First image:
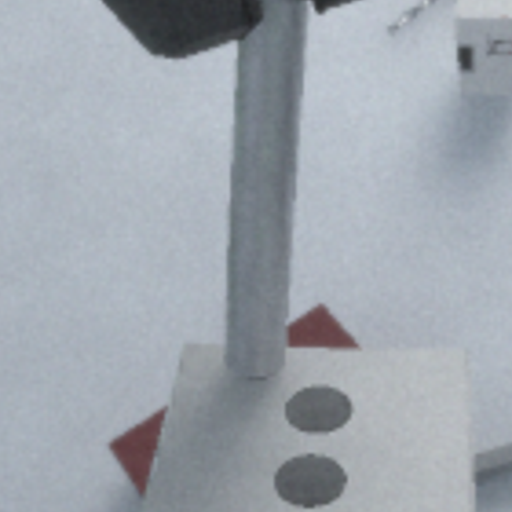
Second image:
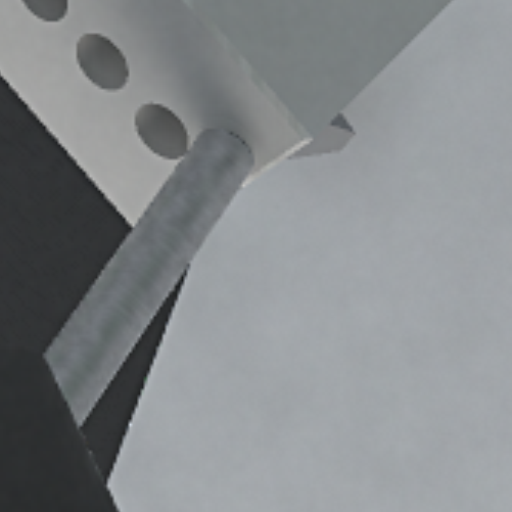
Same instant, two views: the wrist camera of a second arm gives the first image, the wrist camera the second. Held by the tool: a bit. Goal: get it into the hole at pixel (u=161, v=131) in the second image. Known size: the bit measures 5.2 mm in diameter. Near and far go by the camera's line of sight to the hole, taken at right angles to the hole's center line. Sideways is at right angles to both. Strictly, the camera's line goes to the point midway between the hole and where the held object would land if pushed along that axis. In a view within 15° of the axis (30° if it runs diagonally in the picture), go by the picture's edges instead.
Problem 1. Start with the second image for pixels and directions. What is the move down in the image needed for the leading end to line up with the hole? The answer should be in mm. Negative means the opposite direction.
-4.7
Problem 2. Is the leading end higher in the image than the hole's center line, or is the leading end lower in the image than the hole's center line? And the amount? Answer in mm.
Lower, 4.7 mm
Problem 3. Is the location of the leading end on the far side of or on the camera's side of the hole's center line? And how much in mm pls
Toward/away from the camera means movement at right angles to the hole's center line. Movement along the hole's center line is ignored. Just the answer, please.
Camera's side, 5.5 mm
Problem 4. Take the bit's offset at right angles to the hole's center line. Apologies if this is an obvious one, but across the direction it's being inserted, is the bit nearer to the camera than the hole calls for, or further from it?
nearer
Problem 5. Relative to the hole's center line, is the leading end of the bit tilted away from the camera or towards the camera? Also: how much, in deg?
Towards, 7 degrees
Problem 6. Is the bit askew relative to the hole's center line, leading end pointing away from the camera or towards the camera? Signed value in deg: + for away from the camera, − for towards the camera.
-7
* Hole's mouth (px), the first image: x=318, y=409
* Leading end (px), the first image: x=254, y=365
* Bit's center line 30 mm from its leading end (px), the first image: x=273, y=25
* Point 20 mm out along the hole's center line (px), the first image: x=301, y=213
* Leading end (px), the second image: x=228, y=147
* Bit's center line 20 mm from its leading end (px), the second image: x=102, y=331
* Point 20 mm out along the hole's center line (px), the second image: x=12, y=264
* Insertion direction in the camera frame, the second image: [0.64, -0.56, 0.53]
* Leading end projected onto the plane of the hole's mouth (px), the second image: x=232, y=143
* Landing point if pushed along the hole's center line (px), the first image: x=255, y=370
